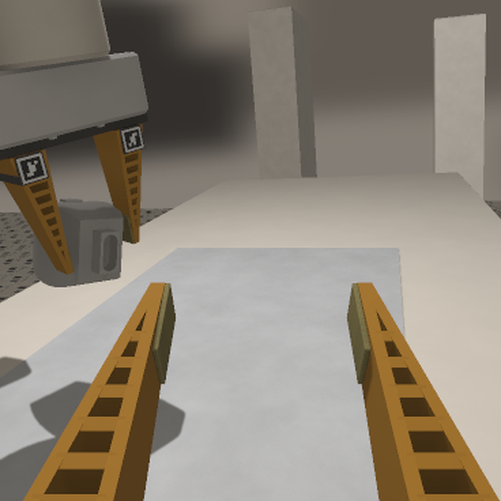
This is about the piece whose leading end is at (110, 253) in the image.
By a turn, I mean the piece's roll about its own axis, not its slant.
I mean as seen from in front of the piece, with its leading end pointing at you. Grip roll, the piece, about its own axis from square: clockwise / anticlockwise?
clockwise
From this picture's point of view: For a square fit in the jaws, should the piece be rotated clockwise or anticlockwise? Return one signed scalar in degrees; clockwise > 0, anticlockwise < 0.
-18
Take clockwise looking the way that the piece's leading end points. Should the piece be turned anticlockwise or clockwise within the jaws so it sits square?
clockwise
